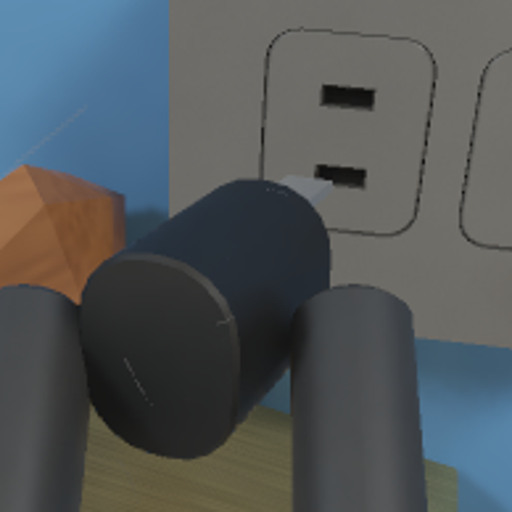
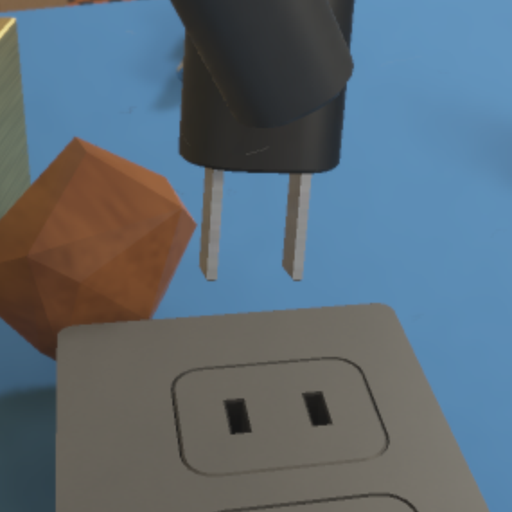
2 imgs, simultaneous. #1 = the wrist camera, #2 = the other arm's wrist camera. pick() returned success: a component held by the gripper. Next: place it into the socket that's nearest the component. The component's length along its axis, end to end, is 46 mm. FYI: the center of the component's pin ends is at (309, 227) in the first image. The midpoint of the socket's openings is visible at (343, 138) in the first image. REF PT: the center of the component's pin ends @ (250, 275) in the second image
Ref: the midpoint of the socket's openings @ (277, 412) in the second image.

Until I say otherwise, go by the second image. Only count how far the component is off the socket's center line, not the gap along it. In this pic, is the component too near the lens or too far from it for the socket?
Too far

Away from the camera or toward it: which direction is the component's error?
Away from the camera.

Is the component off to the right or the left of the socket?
It's off to the left.

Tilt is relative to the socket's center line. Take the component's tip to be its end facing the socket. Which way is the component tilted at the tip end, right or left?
Left

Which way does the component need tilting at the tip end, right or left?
Right

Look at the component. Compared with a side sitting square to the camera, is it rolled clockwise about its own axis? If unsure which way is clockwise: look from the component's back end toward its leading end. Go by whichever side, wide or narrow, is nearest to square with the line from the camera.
no

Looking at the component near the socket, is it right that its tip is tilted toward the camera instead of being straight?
Yes

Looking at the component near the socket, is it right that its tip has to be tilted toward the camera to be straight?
No
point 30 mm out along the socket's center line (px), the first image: (327, 217)
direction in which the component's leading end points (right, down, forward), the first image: [0.36, -0.41, 0.84]
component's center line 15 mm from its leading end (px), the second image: (257, 175)
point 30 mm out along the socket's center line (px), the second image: (285, 247)
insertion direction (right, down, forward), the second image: [-0.05, 0.87, 0.49]
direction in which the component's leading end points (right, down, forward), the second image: [-0.09, 0.97, 0.24]
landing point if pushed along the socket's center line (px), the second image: (246, 403)
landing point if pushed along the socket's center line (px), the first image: (324, 163)
